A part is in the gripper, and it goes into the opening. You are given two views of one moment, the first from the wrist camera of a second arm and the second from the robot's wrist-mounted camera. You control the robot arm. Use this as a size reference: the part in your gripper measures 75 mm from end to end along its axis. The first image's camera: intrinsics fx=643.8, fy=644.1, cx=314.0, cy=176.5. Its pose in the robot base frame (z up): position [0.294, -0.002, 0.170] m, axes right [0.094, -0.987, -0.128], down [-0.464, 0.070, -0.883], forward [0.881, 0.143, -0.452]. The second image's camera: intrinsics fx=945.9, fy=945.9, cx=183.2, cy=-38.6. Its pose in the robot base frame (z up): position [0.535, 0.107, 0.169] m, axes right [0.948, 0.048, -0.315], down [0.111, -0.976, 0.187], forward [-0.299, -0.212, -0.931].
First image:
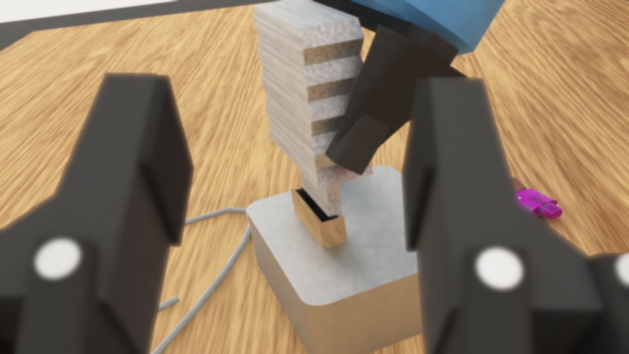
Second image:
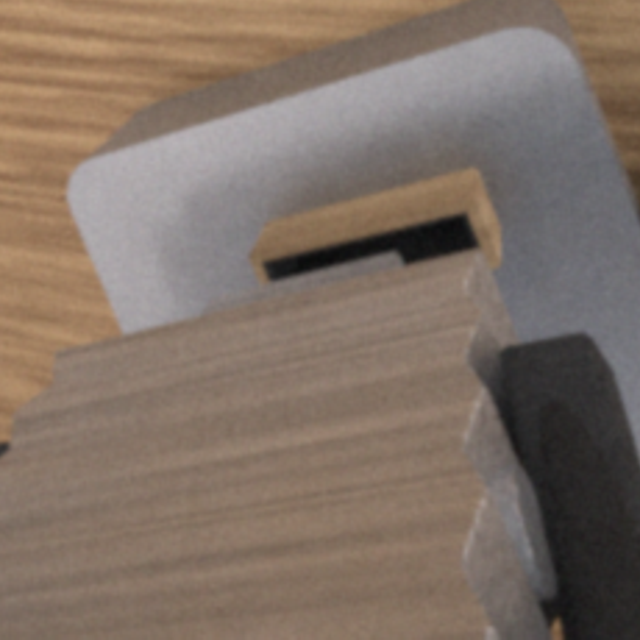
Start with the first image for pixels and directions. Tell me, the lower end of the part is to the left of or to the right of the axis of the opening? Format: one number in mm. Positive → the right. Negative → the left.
2.3
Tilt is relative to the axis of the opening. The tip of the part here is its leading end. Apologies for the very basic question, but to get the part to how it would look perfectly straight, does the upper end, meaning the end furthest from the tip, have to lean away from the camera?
No
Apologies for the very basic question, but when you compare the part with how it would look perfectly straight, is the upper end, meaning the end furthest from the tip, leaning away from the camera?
Yes
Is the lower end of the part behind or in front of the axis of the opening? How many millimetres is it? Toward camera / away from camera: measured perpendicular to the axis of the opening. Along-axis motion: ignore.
in front, 8.1 mm
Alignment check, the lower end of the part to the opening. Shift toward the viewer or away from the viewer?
away
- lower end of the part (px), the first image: (321, 200)
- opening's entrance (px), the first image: (316, 203)
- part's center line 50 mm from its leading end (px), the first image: (308, 79)
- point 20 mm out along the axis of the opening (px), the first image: (309, 159)
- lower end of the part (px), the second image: (308, 290)
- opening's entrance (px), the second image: (368, 260)
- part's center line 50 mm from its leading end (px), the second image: (225, 576)
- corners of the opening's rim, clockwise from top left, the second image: (269, 266), (462, 219), (476, 254), (282, 298)
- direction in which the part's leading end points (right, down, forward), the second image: [0.28, -0.22, 0.94]
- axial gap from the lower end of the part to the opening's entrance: 5.4 mm
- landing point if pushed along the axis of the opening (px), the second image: (315, 271)
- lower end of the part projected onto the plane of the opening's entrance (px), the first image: (322, 212)
